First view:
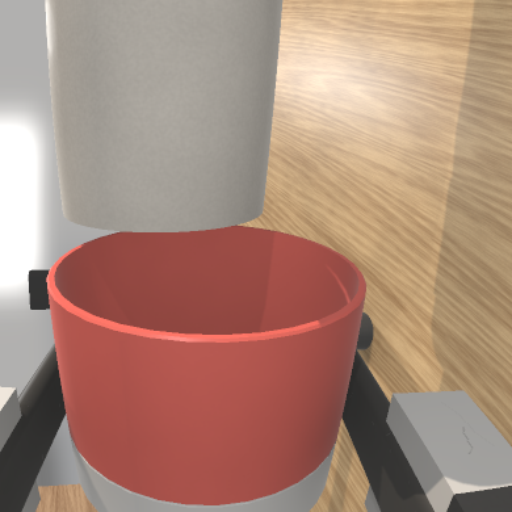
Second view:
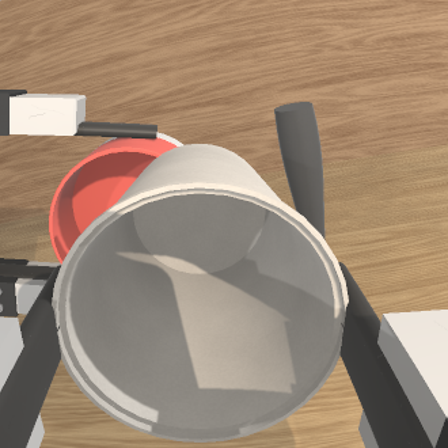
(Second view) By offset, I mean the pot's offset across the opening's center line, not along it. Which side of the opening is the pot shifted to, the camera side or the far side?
The camera side, 14.7 mm.

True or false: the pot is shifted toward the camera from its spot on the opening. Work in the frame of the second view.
True

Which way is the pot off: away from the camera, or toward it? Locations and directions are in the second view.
toward

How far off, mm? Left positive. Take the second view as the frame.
-23.5 mm
